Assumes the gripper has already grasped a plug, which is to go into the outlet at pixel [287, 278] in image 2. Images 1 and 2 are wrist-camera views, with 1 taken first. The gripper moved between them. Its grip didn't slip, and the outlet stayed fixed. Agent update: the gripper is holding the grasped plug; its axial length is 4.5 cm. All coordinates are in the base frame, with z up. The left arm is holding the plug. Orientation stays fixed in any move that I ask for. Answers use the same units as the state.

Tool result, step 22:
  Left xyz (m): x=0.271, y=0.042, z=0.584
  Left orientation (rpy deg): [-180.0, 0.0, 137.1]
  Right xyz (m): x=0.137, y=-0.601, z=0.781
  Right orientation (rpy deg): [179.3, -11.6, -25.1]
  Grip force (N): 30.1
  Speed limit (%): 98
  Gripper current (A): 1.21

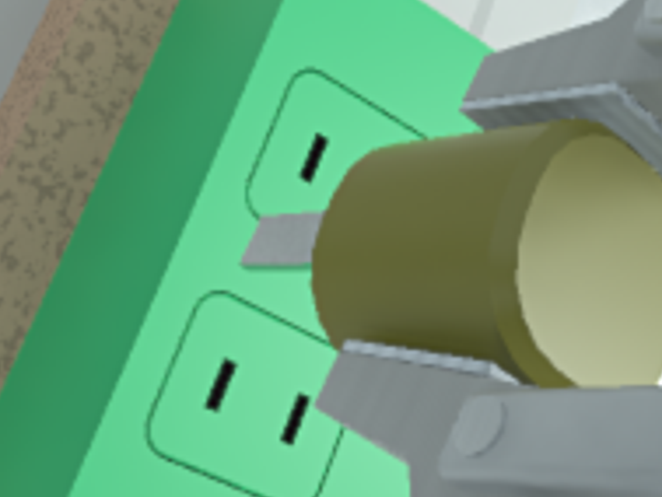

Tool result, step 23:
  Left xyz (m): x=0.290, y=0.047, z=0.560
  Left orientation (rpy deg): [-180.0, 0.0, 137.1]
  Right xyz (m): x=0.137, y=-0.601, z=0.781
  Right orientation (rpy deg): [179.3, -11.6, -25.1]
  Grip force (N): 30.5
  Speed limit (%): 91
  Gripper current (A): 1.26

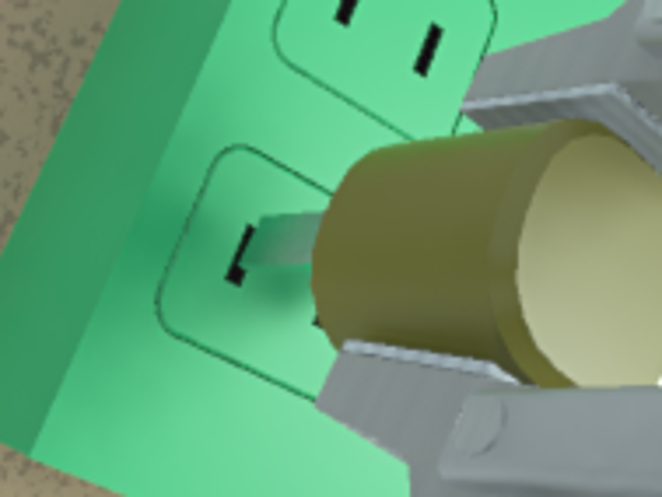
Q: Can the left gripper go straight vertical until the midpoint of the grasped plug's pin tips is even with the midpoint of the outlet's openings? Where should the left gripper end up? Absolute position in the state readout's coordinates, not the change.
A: x=0.290, y=0.047, z=0.557
